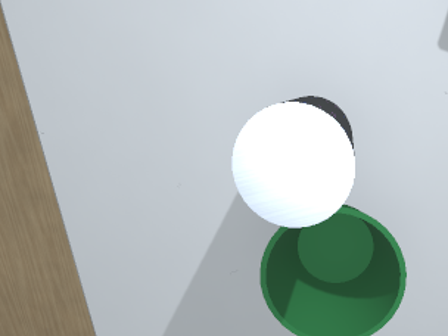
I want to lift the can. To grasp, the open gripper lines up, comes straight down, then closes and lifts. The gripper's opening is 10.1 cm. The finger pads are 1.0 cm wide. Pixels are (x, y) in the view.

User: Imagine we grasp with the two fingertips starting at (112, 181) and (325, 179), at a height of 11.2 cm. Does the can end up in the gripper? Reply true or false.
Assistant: false
